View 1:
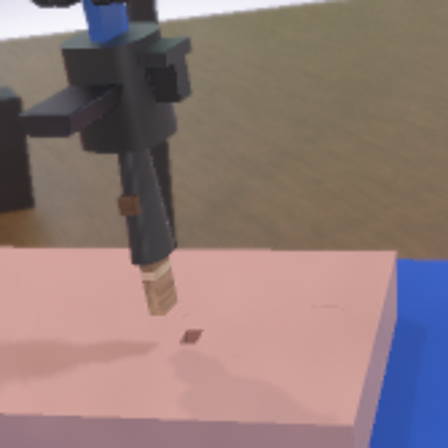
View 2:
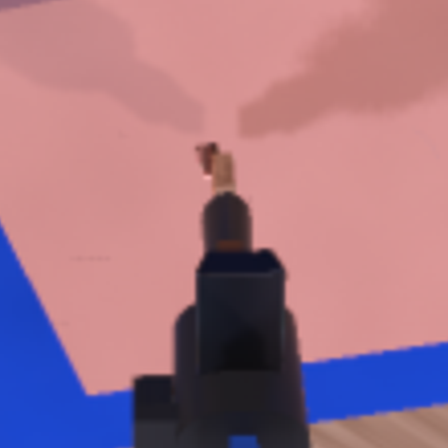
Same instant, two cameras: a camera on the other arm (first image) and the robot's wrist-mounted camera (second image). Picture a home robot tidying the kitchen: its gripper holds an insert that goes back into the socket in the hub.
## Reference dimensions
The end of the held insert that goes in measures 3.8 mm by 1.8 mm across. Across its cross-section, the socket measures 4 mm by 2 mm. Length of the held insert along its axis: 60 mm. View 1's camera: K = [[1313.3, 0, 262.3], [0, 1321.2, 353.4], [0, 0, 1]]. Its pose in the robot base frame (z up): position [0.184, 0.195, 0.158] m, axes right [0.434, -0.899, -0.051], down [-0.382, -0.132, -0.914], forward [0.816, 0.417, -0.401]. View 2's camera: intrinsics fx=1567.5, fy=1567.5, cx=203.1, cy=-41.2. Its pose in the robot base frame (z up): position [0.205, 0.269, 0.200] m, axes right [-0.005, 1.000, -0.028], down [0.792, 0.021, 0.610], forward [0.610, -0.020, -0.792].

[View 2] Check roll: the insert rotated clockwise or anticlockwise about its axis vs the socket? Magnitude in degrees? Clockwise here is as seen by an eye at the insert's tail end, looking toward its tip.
Hard to tell from this view: somewhere between 28 degrees clockwise and 4 degrees anticlockwise. A closer look or another angle would help.
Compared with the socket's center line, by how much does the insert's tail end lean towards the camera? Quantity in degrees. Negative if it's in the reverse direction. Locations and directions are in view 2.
5
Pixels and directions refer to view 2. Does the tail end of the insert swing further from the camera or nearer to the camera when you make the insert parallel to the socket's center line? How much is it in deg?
Further, 5 degrees
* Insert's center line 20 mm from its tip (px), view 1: (131, 141)
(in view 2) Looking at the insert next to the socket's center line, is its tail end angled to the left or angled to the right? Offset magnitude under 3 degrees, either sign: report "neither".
Right
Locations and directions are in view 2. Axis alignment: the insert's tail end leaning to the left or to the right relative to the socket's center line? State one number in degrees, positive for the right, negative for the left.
4
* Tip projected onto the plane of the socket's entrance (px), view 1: (167, 347)
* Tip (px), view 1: (163, 309)
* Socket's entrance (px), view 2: (210, 160)
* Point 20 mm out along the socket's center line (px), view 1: (177, 171)
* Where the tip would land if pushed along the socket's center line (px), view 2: (223, 131)
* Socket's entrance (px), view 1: (190, 336)
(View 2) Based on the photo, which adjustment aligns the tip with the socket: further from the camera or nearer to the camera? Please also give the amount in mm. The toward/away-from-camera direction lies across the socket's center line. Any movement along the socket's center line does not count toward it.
Further, 3.7 mm
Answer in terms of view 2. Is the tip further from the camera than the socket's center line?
No
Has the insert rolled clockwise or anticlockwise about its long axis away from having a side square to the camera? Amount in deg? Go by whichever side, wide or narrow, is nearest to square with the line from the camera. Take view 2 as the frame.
Can't tell exactly from this view: probably between 22 degrees clockwise and 10 degrees anticlockwise. I'd look again from closer, or from another side.
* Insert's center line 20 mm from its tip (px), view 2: (234, 338)
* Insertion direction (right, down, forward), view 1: [0.05, 0.91, 0.40]
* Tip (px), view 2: (222, 169)
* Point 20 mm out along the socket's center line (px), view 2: (204, 334)
